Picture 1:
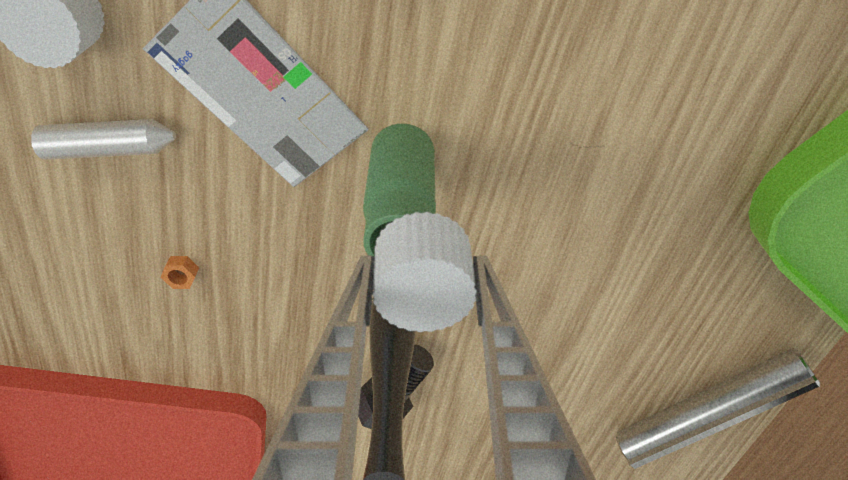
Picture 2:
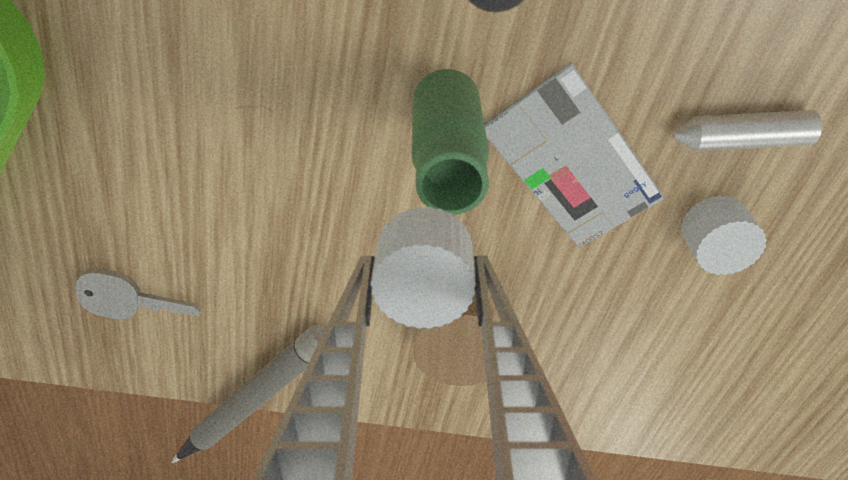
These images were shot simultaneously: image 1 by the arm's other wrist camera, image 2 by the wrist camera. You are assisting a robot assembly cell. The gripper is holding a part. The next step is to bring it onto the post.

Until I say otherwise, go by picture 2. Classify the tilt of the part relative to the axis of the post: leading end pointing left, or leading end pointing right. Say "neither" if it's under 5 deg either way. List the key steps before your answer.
Leading end at (425, 248)
10 mm back along its center line: (424, 269)
If it were straight, that would be at (425, 271)
The difference has a component of 1.0 px left
At about 3.82 px/mm, that's 1.0 / 3.82 = 0.3 mm
Its tail end leans asin(0.3 / 10) = 2° that way, so its leading end points right
Answer: neither

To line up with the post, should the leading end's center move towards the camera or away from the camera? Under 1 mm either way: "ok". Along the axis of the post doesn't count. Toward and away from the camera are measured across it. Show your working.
Picture 2: leading end at (425, 248), post at (452, 185)
Picture 1: leading end at (422, 249), post at (397, 243)
Let g be the gap along the axis, d the offset away from picture 2's camera, and s the offset to the right in picture 2
s ≈ -8.2 mm
In picture 2 it looks 16.5 mm out along the axis: 0.52 g + 0.85 d + 0.04 s = 16.5
In picture 1 it looks 1.2 mm out along the axis: 0.6 g - 0.8 d + 0.09 s = 1.2
Solving: g = 16.3 mm, d = 9.8 mm
Answer: towards

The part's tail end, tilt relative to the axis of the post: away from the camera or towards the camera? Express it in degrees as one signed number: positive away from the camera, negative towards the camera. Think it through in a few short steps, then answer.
Leading end at (425, 248)
10 mm back along its center line: (424, 269)
If it were straight, that would be at (425, 271)
The difference has a component of 2.0 px towards the camera
At about 2.97 px/mm, that's 2.0 / 2.97 = 0.7 mm
Its tail end leans asin(0.7 / 10) = 4° that way, so its leading end points away from the camera
Answer: -4

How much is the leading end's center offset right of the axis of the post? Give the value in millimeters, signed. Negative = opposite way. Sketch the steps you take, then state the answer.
Leading end at (425, 248), post at (452, 185)
Gap along the axis ≈ 16.3 mm
Pushed straight on, it lands at (425, 215)
Its miss has a component of 28.2 px left
Scale that way ≈ 3.44 px/mm
Offset = 28.2 / 3.44 = 8.2 mm
Answer: -8.2

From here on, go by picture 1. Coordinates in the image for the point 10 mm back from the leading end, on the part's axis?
(423, 274)

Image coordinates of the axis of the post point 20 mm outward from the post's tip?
(395, 286)

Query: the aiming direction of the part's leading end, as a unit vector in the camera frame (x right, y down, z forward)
[-0.03, -0.64, 0.76]

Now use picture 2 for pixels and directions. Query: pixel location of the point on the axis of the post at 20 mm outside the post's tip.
(455, 225)

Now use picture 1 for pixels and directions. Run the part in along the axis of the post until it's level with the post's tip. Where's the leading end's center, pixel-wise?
(422, 216)
